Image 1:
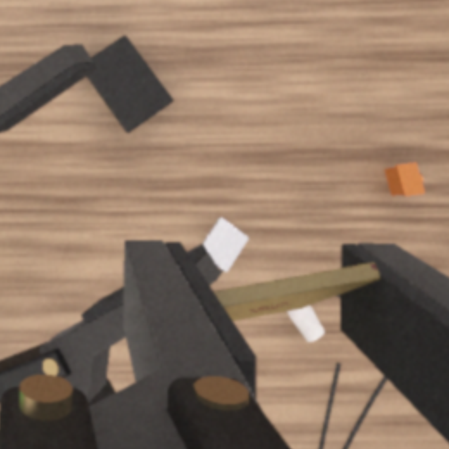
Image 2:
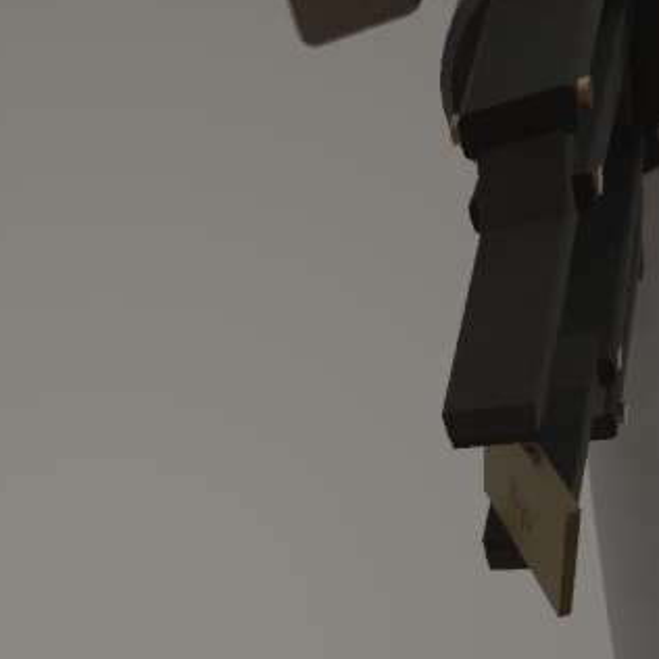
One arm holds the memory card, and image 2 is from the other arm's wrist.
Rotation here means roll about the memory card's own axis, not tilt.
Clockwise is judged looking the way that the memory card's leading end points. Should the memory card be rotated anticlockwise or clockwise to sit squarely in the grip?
Clockwise
